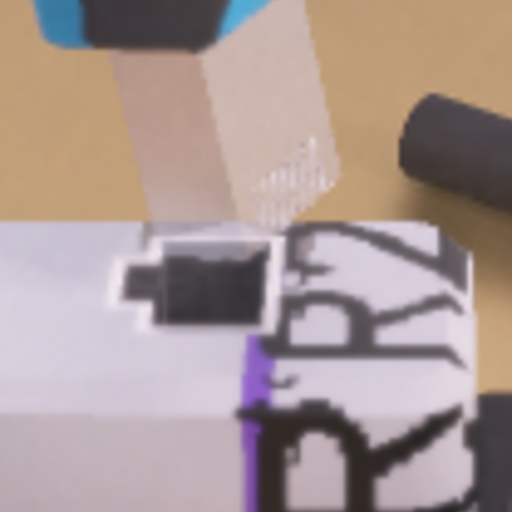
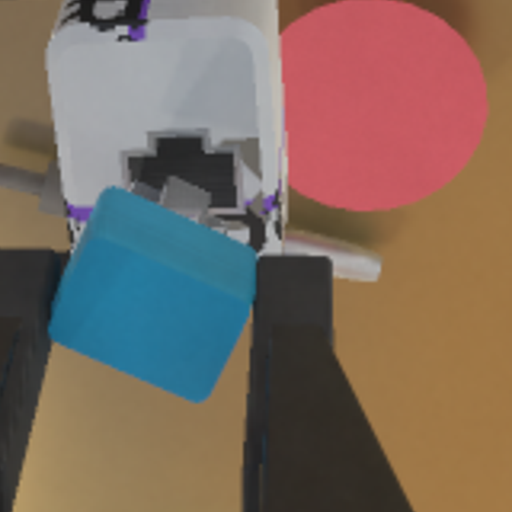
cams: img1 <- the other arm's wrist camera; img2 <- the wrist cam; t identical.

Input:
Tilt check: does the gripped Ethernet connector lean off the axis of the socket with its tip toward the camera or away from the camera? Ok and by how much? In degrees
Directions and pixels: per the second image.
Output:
away, 11°

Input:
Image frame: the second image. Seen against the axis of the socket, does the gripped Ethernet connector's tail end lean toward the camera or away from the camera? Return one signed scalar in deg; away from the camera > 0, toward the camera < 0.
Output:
-11
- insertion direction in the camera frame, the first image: [-0.01, 0.86, 0.52]
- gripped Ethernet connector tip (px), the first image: (252, 217)
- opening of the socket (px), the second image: (182, 182)
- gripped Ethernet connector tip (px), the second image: (170, 225)
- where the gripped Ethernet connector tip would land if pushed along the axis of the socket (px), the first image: (254, 292)

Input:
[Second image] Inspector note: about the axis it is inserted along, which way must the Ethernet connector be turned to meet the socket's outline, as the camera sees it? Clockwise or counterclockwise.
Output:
counterclockwise

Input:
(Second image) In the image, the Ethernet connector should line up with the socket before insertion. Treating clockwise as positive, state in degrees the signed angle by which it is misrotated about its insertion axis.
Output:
+28°
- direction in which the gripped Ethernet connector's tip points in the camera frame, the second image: [-0.01, -0.33, 0.94]
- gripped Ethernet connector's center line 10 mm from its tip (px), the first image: (217, 70)
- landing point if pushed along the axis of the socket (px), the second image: (173, 204)
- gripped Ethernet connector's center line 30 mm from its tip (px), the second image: (150, 311)
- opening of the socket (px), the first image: (211, 283)

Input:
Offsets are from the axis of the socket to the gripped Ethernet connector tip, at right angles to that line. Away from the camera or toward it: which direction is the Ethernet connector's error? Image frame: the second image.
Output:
Away from the camera.

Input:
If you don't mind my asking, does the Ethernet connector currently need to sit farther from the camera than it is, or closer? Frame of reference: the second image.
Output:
closer

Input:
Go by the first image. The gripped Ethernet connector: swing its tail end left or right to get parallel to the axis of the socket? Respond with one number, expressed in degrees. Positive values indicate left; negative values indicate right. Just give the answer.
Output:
-11

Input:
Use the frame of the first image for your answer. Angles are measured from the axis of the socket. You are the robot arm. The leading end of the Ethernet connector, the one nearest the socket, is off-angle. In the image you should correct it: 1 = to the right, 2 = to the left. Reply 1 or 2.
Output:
2
